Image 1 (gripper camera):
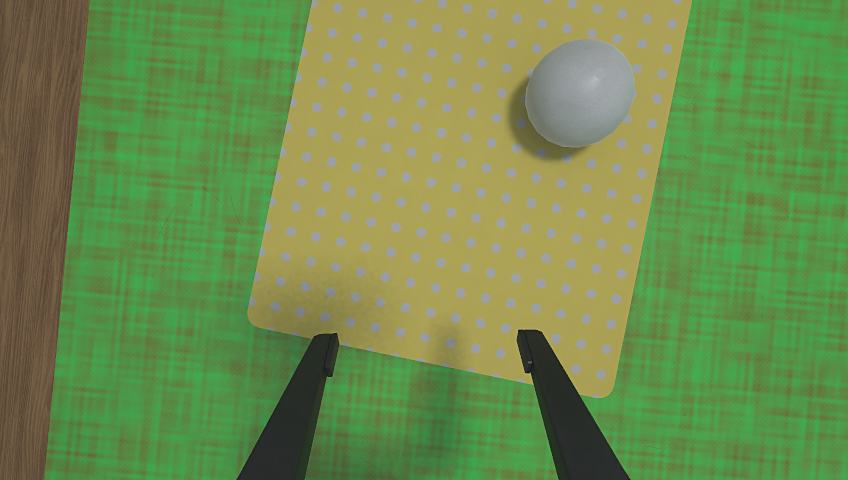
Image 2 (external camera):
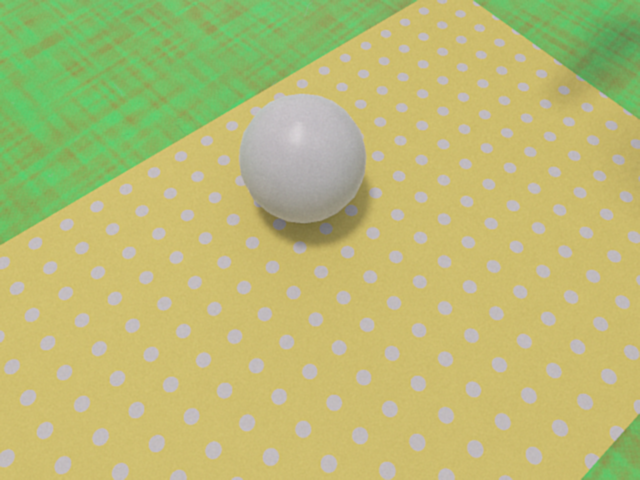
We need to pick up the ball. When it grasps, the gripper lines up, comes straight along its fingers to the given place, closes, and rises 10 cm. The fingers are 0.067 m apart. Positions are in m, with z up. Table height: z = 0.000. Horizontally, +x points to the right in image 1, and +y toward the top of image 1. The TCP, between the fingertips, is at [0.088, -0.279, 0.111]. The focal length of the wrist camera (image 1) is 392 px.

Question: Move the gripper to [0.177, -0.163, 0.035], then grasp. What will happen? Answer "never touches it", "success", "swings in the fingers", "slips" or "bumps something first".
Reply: success

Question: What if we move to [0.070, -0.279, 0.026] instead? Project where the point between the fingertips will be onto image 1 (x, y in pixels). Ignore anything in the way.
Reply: [397, 302]

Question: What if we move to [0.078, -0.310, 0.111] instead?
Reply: [401, 419]

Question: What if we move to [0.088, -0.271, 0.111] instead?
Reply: [427, 313]

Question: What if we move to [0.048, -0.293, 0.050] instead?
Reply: [352, 333]

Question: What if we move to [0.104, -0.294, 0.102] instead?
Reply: [467, 367]

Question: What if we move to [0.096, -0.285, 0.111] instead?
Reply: [450, 350]

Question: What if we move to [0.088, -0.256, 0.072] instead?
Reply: [427, 266]

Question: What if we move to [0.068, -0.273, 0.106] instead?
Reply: [377, 316]
